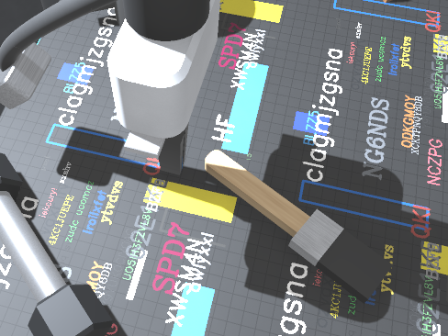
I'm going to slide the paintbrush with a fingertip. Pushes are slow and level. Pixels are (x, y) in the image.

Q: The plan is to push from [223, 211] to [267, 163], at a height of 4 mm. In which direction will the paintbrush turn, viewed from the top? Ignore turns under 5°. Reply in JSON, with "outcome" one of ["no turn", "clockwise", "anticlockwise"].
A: {"outcome": "clockwise"}
